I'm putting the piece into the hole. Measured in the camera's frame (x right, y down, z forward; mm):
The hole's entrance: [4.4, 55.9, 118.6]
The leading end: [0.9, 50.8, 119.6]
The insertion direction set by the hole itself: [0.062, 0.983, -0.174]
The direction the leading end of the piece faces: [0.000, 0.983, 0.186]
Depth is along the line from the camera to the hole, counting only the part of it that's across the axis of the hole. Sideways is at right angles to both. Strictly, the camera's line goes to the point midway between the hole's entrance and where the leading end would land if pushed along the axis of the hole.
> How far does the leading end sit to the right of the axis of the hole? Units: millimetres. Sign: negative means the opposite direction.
-3.1
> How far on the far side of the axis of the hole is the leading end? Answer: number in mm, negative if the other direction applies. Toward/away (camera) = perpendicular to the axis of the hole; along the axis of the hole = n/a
0.0
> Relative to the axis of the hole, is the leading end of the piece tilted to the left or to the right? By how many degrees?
Left, 3°
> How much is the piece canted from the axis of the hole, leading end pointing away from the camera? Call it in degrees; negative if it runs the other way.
21
